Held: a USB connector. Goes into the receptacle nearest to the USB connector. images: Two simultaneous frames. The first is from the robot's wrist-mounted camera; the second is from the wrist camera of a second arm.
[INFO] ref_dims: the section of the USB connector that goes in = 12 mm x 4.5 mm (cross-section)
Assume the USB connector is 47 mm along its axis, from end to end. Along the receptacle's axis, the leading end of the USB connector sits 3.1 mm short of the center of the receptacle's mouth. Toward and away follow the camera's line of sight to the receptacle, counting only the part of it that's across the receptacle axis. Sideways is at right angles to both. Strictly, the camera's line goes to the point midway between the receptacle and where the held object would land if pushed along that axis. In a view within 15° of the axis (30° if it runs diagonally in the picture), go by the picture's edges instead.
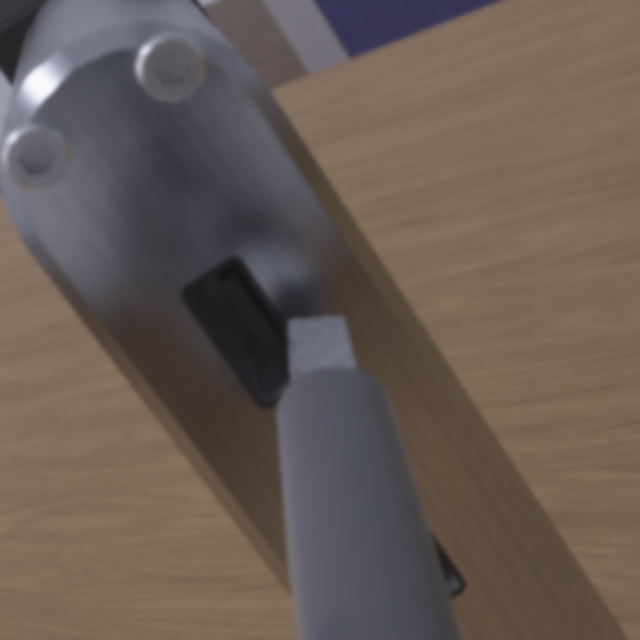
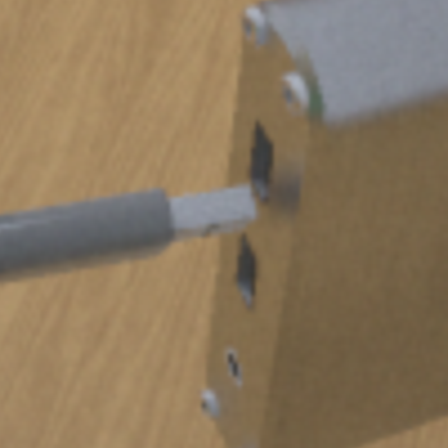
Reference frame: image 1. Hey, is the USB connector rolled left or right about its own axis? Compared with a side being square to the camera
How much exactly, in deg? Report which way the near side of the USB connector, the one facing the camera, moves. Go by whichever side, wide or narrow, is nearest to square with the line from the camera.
right, 6°
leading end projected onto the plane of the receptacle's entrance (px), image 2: (266, 201)
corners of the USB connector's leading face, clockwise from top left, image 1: (286, 318), (343, 314), (350, 444), (295, 447)
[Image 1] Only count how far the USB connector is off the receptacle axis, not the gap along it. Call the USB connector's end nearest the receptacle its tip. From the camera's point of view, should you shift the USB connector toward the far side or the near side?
The near side
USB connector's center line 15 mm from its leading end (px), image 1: (343, 510)
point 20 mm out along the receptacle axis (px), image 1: (304, 473)
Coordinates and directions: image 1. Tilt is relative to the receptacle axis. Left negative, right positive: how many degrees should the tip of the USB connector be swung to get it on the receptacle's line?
-9°
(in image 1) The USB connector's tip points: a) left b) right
b
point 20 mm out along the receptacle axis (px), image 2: (126, 204)
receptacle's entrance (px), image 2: (261, 163)
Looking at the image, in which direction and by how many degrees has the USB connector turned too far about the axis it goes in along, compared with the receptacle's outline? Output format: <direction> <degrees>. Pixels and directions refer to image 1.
clockwise 28
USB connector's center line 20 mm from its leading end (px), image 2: (104, 232)
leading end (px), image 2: (245, 207)
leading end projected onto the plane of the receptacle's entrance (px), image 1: (310, 364)
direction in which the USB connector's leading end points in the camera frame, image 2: [0.97, -0.13, 0.18]
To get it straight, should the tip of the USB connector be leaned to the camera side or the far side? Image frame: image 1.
Lean it 2° to the far side.
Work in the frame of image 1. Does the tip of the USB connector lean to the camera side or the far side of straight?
It leans to the camera side, by 2°.
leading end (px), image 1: (319, 382)
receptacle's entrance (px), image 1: (250, 334)
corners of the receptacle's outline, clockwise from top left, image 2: (257, 122), (272, 148), (264, 203), (250, 178)
